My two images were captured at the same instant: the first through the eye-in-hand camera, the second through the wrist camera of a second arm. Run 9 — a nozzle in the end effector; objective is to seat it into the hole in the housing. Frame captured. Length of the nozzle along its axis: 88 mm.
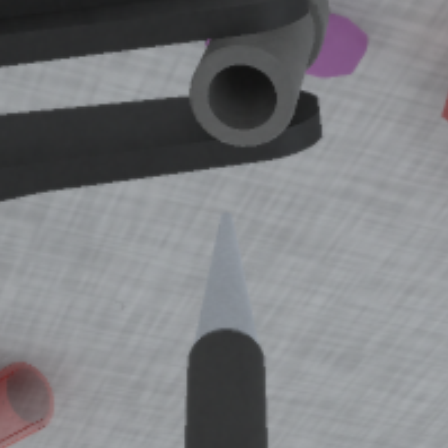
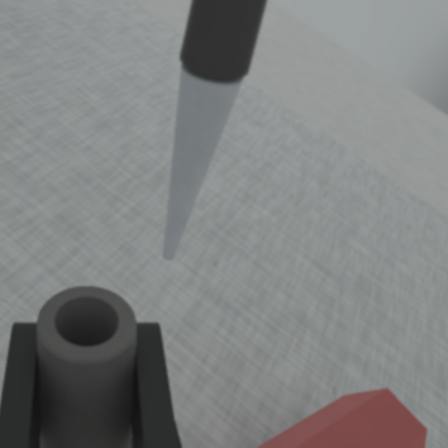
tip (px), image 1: (226,217)
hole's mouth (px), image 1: (242,97)
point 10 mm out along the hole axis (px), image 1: (231,124)
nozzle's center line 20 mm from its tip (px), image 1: (226,310)
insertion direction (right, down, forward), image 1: [0.13, -0.35, 0.93]
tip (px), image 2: (168,257)
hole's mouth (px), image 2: (86,320)
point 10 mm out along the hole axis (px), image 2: (87,271)
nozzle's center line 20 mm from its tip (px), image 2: (198,130)
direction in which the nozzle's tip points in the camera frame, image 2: [-0.15, 0.91, 0.39]
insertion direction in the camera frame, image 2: [-0.01, 0.86, 0.51]
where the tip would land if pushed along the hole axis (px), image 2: (162,329)
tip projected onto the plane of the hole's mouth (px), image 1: (241,172)
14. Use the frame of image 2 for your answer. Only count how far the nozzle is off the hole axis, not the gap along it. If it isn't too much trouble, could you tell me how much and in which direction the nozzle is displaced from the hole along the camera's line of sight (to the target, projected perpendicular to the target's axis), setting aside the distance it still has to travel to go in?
1 mm toward the camera
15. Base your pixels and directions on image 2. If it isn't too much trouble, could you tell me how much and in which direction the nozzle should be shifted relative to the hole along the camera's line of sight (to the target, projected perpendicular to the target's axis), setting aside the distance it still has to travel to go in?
1 mm away from the camera
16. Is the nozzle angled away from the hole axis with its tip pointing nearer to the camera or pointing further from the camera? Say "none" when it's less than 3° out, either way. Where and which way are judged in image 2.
nearer
